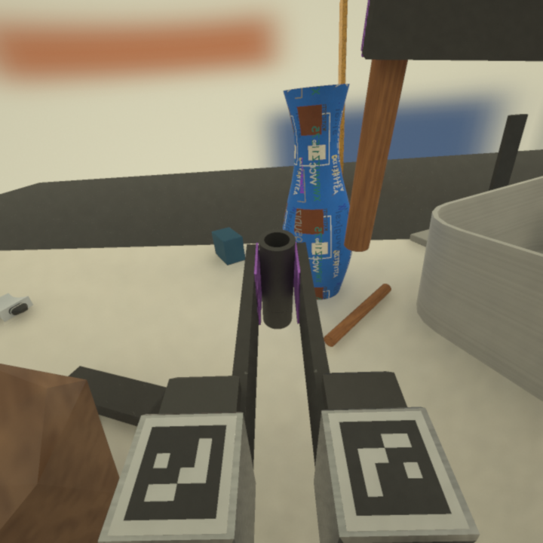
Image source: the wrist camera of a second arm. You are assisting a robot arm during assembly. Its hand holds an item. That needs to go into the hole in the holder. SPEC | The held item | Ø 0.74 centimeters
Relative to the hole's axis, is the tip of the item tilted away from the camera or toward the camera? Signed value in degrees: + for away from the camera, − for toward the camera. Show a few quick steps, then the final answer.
Tip at (356, 245)
30 mm back along its center line: (375, 138)
If it were straight, that would be at (378, 142)
The difference has a component of 4.5 px away from the camera
At about 1.51 px/mm, that's 4.5 / 1.51 = 3.0 mm
Its tail end leans asin(3.0 / 30) = 6° that way, so its tip points toward the camera
Final answer: -6
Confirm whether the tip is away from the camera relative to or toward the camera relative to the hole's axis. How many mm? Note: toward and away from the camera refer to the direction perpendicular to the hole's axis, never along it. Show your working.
Tip at (356, 245), hole at (277, 239)
Gap along the axis ≈ 1.6 mm
Pushed straight in, it lands at (355, 249)
Its miss has a component of 3.3 px toward the camera
Scale that way ≈ 1.93 px/mm
Offset = 3.3 / 1.93 = 1.7 mm
Final answer: 1.7 mm toward
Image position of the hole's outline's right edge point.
(289, 240)
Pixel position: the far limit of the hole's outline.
(278, 232)
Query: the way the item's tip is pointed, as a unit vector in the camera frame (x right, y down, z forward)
[0.01, 0.81, 0.59]
